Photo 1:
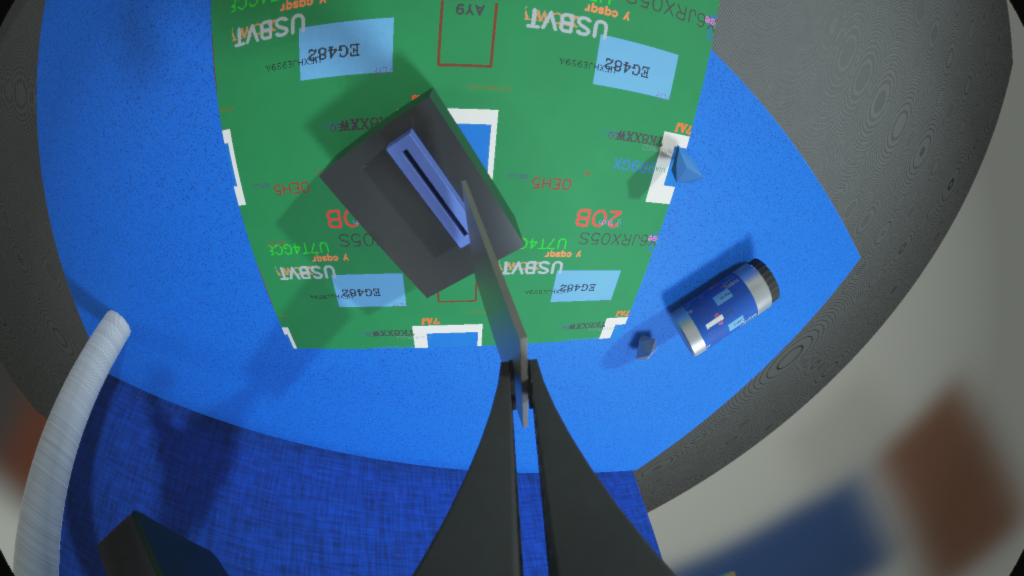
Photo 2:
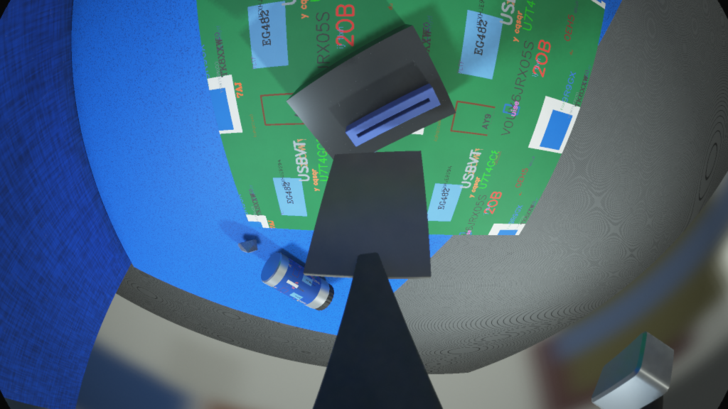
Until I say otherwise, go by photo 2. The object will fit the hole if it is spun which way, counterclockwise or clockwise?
counterclockwise
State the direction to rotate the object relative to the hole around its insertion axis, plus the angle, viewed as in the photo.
counterclockwise, 24°
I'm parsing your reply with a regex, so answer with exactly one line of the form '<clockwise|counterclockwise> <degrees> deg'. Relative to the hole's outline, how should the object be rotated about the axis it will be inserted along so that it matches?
counterclockwise 24 deg
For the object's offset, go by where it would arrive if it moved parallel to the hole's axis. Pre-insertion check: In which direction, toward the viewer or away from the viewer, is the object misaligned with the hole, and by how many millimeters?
Away from the viewer, 16.8 mm
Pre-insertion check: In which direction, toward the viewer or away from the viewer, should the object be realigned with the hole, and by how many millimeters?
Toward the viewer, 16.8 mm
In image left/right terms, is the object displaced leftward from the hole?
Yes
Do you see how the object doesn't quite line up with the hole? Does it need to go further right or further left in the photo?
It needs to go further right.
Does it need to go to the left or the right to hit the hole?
right
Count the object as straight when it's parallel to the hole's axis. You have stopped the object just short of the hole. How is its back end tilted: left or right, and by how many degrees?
Left, 5°
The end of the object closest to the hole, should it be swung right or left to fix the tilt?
It should be swung left.
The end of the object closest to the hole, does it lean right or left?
It leans right.
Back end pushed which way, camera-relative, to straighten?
Toward the camera.
